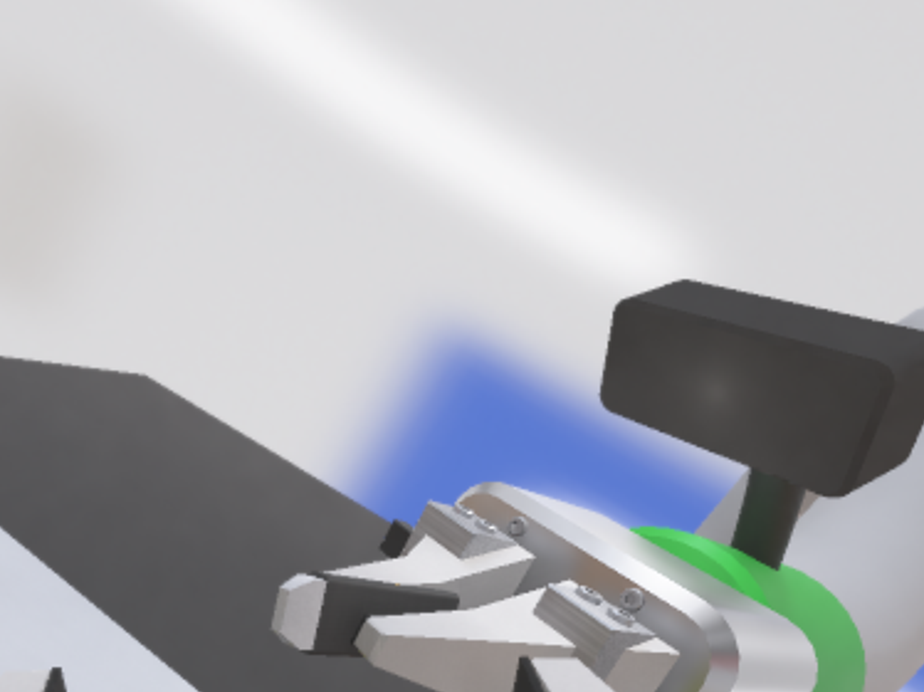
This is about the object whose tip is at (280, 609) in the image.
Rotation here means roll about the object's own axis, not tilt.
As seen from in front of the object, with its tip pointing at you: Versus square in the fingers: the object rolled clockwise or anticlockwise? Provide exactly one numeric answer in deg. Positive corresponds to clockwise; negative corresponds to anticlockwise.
-19.3
